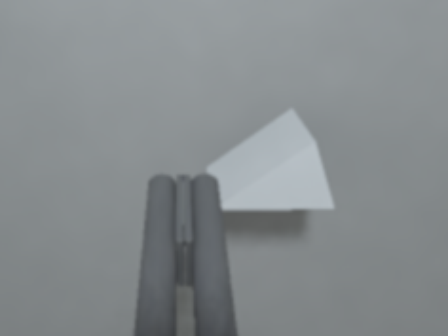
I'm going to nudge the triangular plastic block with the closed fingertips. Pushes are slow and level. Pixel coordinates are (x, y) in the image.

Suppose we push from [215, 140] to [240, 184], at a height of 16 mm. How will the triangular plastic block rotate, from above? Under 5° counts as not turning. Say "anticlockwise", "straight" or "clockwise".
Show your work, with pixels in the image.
In the image, it goes mostly down.
The center of mass is at [276, 165].
The push's line passes left of the center of mass.
Pushing down, left of the center of mass, turns it counterclockwise.
Answer: anticlockwise
